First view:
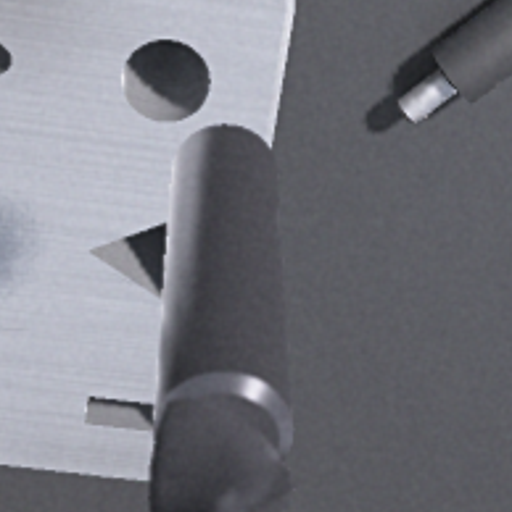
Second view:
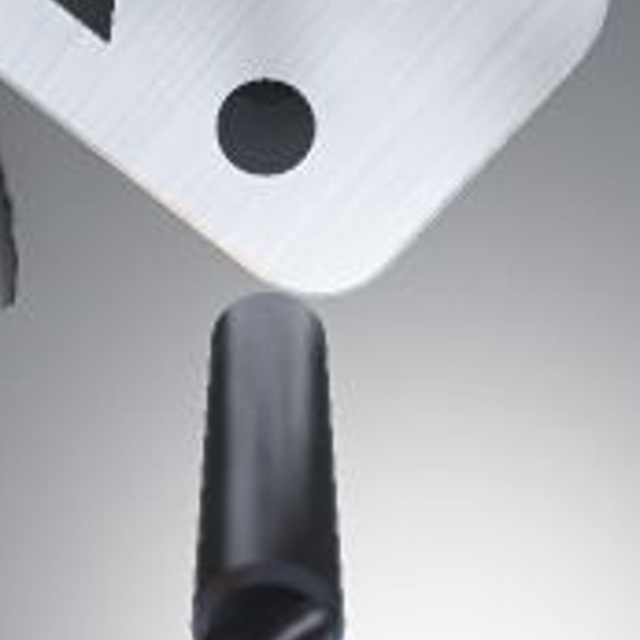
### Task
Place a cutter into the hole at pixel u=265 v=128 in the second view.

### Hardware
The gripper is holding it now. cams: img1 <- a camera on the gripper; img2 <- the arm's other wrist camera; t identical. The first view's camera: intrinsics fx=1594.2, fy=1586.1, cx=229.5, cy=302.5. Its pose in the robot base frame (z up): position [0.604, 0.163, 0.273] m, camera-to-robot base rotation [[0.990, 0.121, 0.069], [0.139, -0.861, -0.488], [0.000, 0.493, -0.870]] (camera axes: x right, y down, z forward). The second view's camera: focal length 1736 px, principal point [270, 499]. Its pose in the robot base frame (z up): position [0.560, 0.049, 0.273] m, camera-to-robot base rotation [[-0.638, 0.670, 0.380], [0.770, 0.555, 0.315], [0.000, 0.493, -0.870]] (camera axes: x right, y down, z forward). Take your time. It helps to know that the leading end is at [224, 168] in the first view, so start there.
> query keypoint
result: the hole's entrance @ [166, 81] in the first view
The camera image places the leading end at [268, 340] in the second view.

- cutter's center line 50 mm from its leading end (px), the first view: [222, 436]
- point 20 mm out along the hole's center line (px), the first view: [160, 145]
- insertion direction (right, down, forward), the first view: [0.00, -0.49, 0.87]
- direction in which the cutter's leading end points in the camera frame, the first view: [0.00, -0.49, 0.87]
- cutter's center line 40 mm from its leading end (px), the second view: [268, 557]
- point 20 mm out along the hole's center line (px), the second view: [265, 188]
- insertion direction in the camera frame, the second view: [0.00, -0.49, 0.87]
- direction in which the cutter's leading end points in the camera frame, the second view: [0.00, -0.49, 0.87]
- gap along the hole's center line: 37.4 mm
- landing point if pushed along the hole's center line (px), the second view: [268, 205]
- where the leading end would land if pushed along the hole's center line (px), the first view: [225, 43]

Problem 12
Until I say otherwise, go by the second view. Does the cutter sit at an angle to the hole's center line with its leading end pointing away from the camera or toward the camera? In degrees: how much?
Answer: 0°

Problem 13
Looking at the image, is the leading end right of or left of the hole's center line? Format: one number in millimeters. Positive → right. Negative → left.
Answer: 0.4

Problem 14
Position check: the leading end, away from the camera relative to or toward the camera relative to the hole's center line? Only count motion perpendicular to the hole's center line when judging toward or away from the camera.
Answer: away

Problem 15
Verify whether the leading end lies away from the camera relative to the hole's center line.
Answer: yes

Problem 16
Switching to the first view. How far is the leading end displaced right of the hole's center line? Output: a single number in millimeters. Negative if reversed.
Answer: 7.2

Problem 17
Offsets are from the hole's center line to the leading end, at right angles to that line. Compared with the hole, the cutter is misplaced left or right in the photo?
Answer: Right
